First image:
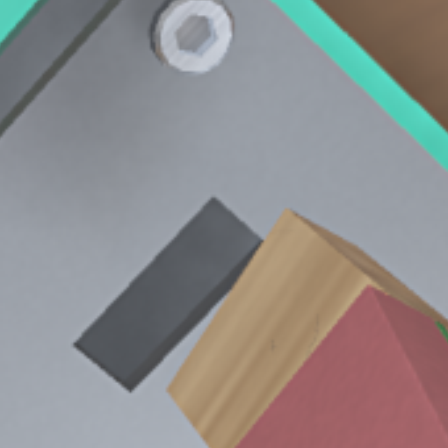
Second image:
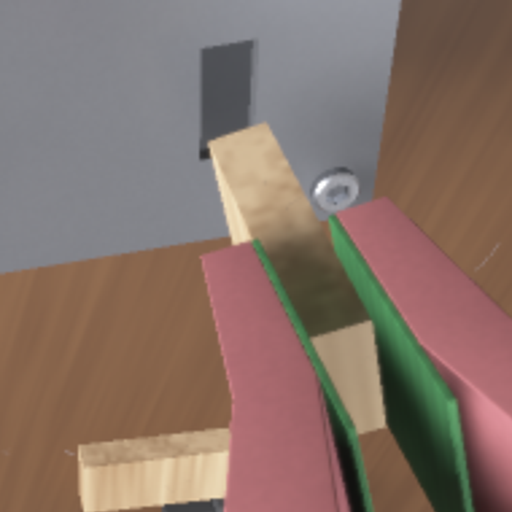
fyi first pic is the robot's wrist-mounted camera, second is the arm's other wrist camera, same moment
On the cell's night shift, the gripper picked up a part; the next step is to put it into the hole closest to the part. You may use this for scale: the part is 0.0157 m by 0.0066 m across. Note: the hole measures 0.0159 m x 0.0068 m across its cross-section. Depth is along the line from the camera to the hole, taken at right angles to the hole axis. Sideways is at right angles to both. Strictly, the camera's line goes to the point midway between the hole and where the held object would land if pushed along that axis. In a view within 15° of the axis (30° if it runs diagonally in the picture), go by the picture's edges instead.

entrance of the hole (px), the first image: (171, 296)
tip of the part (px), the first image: (260, 319)
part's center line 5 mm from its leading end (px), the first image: (284, 343)
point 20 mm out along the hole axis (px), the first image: (250, 396)
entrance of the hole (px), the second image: (228, 102)
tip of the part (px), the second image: (248, 184)
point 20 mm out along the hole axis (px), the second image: (278, 196)
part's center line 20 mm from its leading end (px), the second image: (302, 297)
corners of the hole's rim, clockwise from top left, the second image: (201, 48), (259, 38), (253, 151), (199, 160)
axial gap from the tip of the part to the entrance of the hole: 12 mm
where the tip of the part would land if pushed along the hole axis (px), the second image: (221, 130)
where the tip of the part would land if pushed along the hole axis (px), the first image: (212, 265)
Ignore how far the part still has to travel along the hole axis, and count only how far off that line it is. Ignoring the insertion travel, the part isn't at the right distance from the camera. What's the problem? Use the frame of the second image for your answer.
It's too far from the camera.
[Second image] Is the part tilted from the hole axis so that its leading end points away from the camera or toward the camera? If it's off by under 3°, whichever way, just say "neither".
neither
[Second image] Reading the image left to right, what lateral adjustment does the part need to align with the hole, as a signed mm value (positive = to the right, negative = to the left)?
+2 mm
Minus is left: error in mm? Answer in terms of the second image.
-2 mm
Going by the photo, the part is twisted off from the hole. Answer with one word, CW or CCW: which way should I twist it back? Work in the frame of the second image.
CW
